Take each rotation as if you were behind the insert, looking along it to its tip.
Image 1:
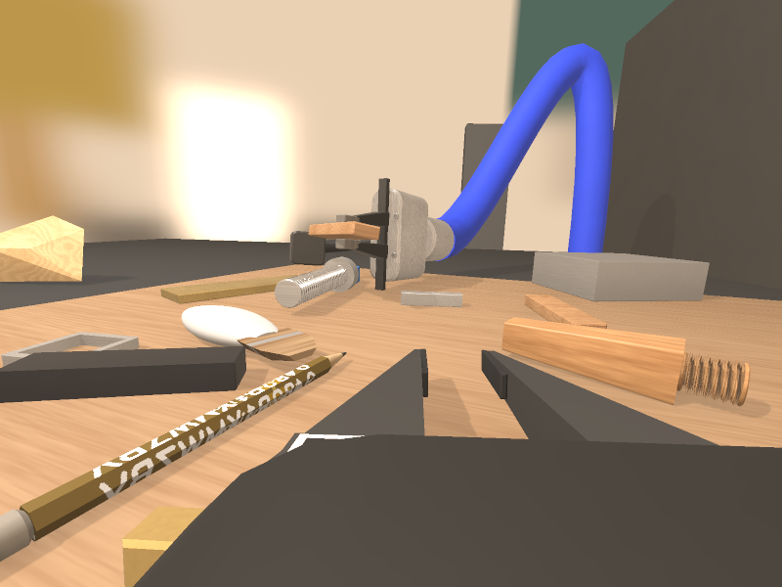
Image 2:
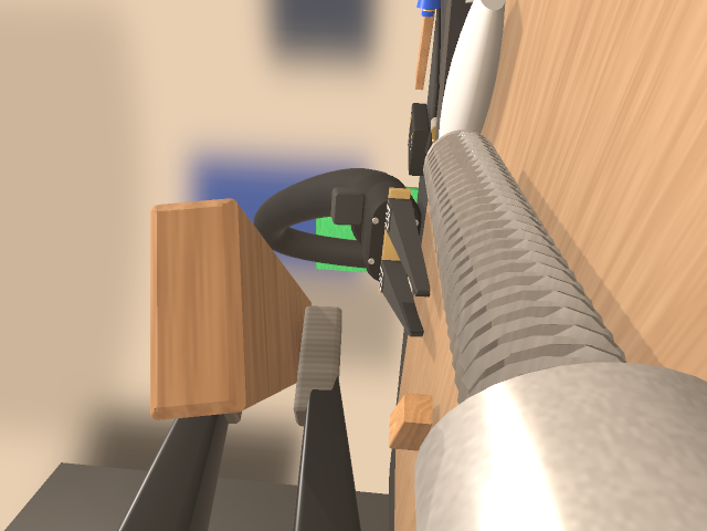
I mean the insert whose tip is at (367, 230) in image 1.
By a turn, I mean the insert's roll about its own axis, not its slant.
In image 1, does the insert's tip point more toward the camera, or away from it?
toward
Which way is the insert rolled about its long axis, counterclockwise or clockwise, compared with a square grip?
counterclockwise
